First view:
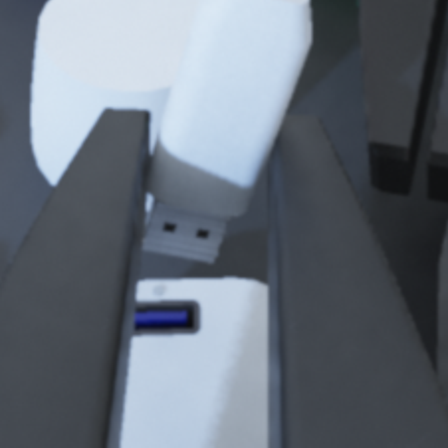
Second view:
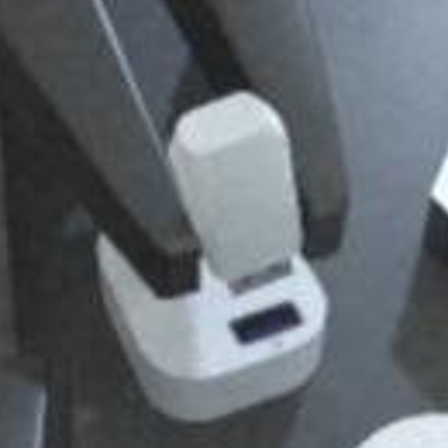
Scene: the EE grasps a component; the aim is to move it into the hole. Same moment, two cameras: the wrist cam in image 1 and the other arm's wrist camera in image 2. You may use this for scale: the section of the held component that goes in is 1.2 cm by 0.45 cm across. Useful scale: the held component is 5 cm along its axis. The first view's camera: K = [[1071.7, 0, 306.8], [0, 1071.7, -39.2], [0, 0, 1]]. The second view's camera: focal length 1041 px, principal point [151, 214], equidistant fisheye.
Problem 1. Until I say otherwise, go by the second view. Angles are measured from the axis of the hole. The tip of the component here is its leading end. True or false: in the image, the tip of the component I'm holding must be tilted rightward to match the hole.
False

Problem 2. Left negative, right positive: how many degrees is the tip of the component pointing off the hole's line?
7°

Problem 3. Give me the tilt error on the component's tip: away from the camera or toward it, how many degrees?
Away from the camera, 14°

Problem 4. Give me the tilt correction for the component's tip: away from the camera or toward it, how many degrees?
Toward the camera, 14°

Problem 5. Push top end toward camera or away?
away

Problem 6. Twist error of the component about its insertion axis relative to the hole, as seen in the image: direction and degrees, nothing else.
clockwise 4°

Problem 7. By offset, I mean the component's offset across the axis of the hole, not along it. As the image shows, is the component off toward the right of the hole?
No

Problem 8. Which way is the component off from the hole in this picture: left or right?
left

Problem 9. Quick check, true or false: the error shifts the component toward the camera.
True

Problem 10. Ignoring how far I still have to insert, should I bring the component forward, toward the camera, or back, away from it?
I should bring it back.
